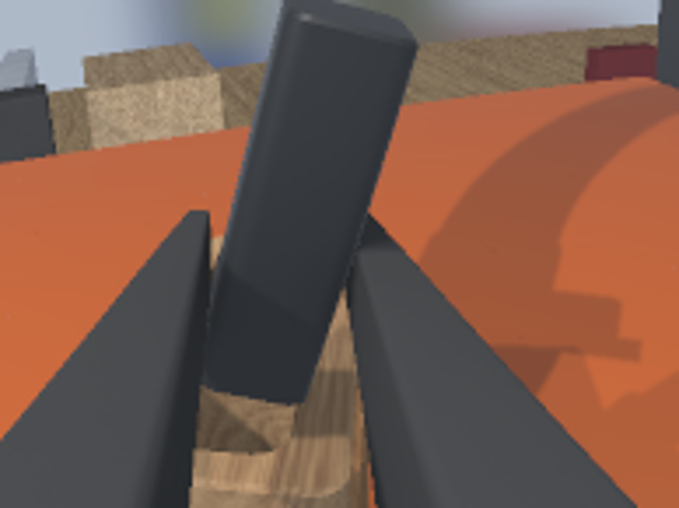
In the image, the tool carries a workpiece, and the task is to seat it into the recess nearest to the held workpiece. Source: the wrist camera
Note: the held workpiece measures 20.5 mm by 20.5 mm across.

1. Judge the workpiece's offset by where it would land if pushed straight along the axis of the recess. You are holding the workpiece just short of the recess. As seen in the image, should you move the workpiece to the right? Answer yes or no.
No

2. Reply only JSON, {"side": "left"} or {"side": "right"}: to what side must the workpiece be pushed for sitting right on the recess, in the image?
{"side": "left"}

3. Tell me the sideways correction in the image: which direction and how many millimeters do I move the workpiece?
Left, 4.9 mm

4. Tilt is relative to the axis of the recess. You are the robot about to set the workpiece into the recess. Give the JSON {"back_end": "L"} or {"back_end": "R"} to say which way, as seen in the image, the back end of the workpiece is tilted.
{"back_end": "R"}

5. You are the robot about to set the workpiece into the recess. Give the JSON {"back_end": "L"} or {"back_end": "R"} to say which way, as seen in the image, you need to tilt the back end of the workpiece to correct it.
{"back_end": "L"}

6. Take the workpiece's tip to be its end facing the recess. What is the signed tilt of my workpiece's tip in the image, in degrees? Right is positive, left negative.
-14°

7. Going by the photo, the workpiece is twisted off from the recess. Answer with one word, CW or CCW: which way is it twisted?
CCW

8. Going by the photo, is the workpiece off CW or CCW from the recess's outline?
It's off 7° CCW.

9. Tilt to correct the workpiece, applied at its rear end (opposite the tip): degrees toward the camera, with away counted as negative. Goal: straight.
-2°

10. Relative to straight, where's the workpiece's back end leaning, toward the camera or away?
It's leaning toward the camera.
